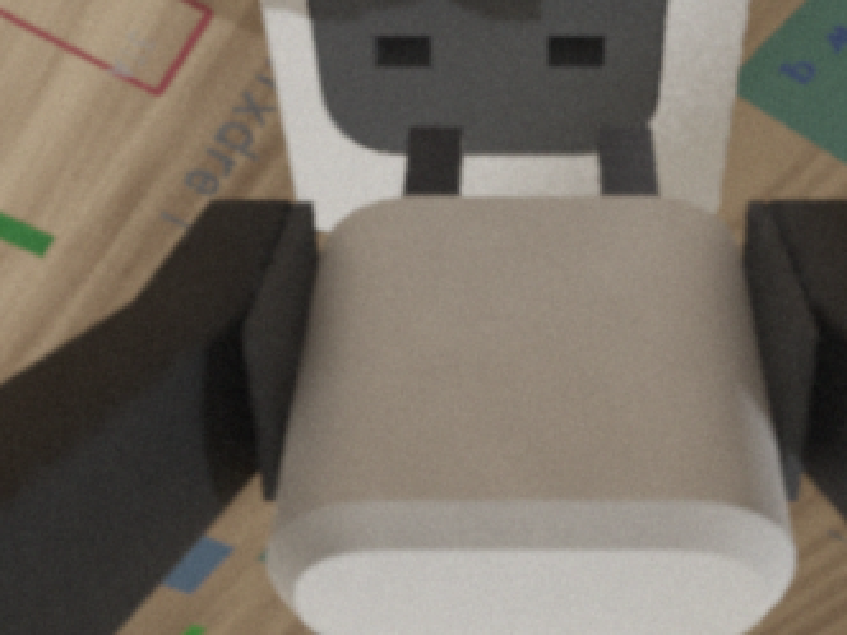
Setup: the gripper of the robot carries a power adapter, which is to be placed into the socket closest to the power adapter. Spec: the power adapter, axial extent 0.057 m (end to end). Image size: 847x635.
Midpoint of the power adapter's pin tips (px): (530, 136)
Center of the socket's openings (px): (489, 52)
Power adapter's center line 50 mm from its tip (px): (530, 521)
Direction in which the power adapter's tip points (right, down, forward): [0.00, -0.66, 0.76]
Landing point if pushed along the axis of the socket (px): (530, 59)
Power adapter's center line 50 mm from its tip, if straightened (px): (531, 521)
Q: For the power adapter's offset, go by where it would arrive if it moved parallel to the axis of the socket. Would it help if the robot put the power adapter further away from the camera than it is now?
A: No
